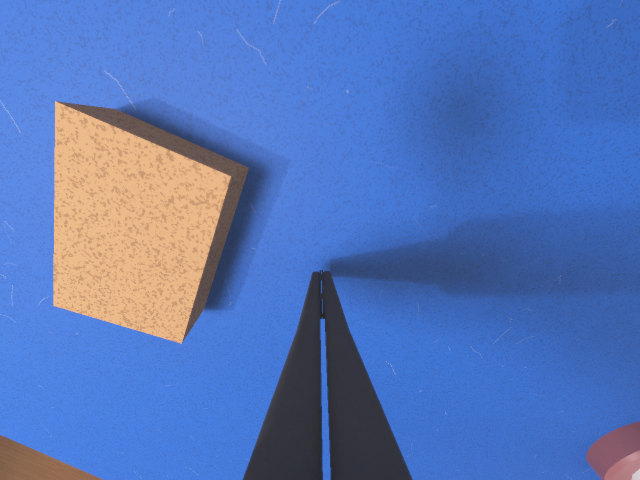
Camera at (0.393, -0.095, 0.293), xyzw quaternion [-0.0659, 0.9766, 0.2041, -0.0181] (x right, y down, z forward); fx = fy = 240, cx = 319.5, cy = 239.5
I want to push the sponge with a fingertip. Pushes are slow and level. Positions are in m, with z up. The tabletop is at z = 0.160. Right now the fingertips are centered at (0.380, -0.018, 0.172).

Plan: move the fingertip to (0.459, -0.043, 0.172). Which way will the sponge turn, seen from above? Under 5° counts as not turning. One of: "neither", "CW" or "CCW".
CCW

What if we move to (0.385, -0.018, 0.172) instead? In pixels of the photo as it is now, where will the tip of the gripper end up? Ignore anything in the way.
(314, 277)
